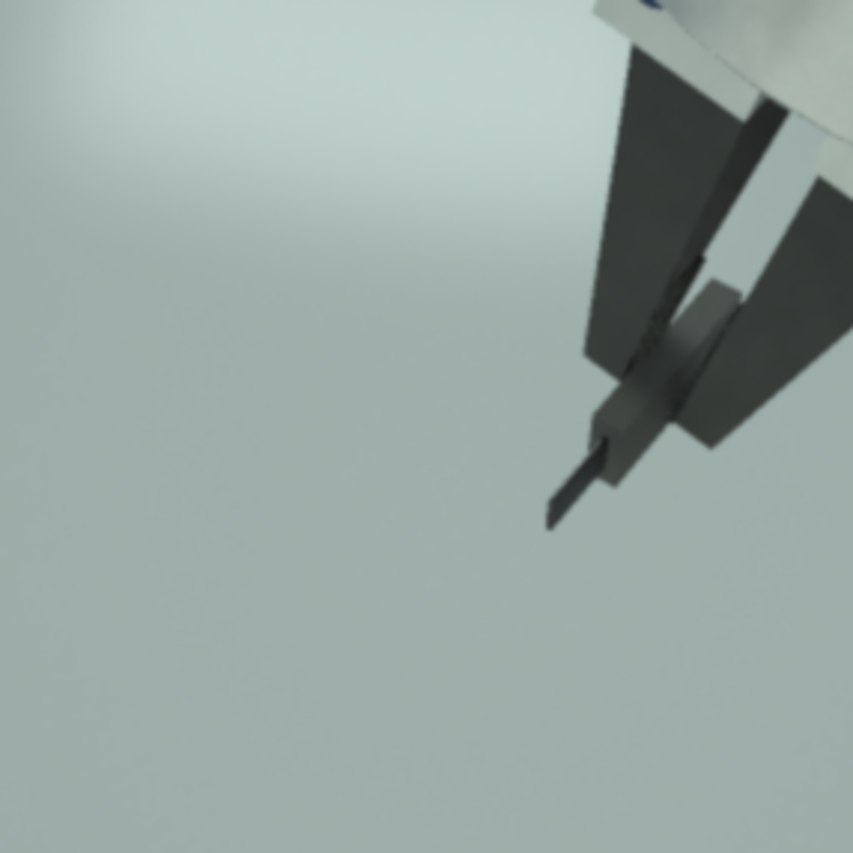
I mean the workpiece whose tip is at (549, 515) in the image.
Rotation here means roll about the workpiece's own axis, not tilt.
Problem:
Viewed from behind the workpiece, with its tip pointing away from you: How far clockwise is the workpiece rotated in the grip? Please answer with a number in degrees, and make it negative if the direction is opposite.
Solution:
+14
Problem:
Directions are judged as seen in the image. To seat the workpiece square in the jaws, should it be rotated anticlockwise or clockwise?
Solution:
clockwise
